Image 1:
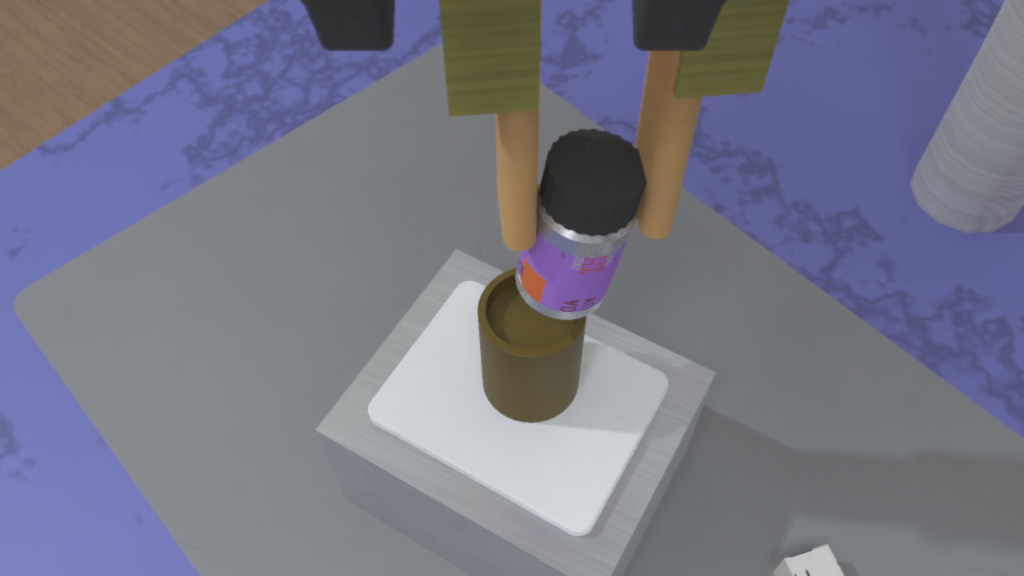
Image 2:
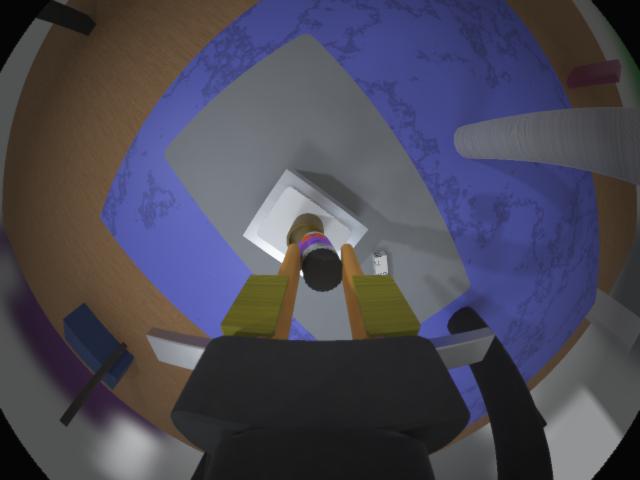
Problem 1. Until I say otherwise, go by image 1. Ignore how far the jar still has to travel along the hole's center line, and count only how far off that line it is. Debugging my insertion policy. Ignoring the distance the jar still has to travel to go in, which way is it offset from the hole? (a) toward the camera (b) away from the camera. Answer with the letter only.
b
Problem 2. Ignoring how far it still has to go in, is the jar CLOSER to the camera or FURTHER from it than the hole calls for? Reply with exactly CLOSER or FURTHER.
FURTHER
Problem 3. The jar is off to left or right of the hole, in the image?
Right
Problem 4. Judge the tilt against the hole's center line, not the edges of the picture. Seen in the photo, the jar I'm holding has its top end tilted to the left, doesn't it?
No
